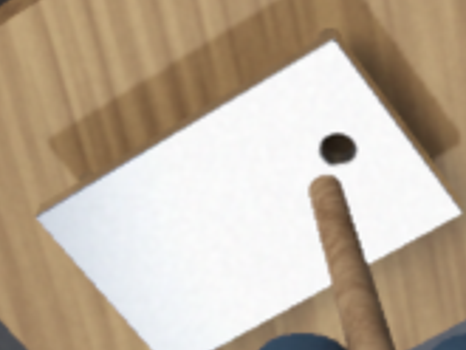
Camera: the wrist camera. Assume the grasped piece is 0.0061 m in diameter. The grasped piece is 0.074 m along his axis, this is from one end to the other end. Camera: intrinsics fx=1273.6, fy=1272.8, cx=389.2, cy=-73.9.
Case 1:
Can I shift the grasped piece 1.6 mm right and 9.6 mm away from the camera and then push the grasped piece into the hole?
No. Swing the grasped piece's rear end 9 deg left and 8 deg away from the camera, pivoting on its tip. Then make that move, and push it straight in.

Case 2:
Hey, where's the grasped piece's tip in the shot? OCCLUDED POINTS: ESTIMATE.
[325, 190]

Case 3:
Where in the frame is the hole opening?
[337, 149]

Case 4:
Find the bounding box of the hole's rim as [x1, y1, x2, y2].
[319, 134, 355, 165]

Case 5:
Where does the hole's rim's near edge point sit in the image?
[339, 134]

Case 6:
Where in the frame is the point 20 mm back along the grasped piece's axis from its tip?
[342, 247]

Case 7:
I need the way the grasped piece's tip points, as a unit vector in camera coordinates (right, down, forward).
[-0.17, -0.24, 0.96]

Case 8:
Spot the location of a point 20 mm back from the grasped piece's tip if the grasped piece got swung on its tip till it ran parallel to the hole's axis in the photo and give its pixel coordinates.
[319, 262]

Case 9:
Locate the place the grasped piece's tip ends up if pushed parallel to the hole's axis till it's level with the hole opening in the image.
[332, 105]
